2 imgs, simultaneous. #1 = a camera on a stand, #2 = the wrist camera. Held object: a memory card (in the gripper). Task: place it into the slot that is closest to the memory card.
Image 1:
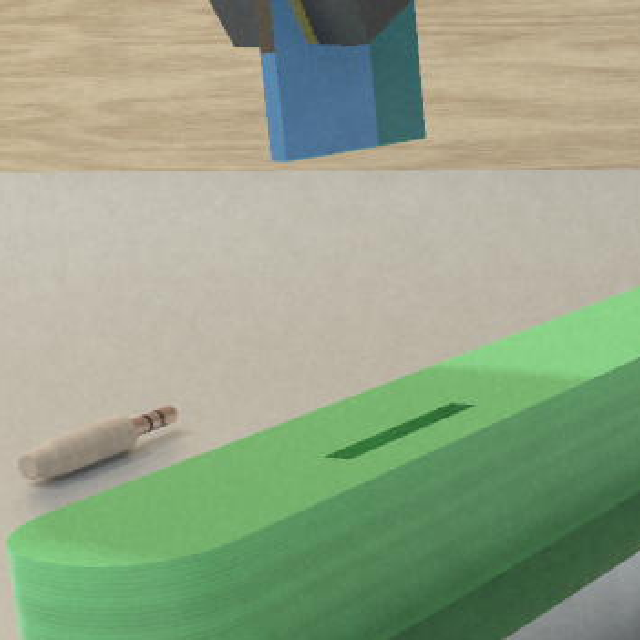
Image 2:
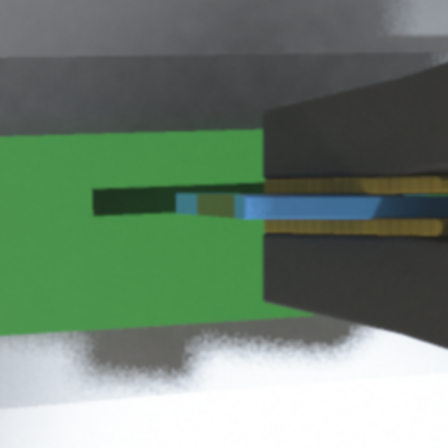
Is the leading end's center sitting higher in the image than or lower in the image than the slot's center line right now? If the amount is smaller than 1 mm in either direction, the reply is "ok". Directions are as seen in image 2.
ok
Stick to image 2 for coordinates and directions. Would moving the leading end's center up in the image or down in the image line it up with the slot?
Up
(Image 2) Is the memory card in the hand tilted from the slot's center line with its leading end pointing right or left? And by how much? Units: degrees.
0°
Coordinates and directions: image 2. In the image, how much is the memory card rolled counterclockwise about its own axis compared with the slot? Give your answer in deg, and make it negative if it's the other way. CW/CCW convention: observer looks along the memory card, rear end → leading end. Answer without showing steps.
-2
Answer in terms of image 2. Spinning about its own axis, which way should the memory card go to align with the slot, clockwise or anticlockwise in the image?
It should go anticlockwise.
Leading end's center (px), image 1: (352, 150)
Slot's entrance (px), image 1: (403, 429)
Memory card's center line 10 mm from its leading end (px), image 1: (343, 57)
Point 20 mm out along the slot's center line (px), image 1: (389, 259)
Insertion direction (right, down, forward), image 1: [0.05, 0.96, 0.26]
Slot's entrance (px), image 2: (190, 198)
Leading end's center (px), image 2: (283, 203)
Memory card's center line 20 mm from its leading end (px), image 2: (336, 205)
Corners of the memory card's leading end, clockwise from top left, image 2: (176, 193), (387, 194), (386, 212), (176, 213)
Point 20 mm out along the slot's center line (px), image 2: (223, 197)
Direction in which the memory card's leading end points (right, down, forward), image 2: [-0.29, -0.01, 0.96]
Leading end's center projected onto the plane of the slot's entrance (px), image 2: (219, 203)
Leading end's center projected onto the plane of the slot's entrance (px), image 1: (377, 437)
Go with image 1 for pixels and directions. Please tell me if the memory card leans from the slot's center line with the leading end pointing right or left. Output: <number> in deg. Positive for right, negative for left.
0
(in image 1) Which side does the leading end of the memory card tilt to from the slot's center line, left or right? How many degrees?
0°
